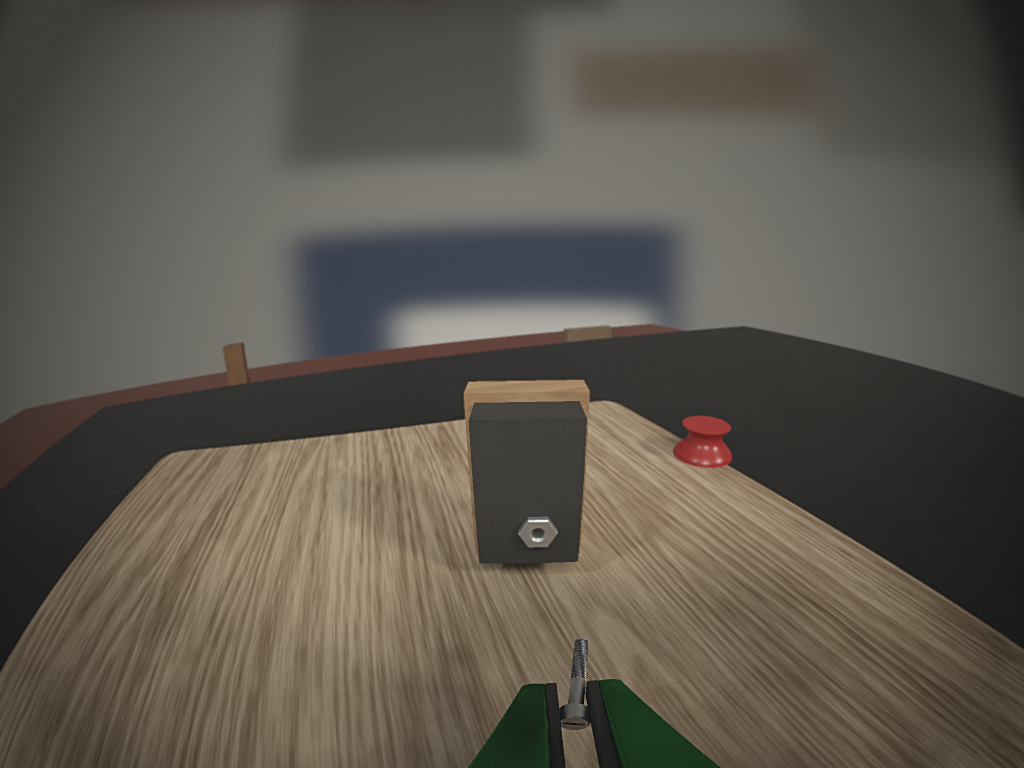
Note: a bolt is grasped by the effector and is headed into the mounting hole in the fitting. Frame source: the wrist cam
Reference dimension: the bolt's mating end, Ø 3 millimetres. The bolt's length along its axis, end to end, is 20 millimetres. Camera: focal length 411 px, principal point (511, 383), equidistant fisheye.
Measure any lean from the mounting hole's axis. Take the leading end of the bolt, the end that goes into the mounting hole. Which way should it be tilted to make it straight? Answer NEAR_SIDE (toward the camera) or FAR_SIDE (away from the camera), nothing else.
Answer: NEAR_SIDE
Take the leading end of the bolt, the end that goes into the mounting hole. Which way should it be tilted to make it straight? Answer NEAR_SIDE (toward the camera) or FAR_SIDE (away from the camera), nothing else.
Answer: NEAR_SIDE
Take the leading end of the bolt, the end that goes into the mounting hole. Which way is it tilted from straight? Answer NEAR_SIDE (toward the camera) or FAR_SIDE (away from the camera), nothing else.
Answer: FAR_SIDE
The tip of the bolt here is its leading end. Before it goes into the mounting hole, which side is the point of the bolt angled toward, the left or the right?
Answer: It's angled toward the right.
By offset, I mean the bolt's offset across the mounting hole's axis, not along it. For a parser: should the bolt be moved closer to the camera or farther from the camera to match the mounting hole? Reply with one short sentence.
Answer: It should be moved farther from the camera.
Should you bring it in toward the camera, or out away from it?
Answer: Out away from it
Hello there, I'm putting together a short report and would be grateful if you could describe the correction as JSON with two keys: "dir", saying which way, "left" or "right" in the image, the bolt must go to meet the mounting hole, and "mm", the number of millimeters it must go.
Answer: {"dir": "left", "mm": 7.8}
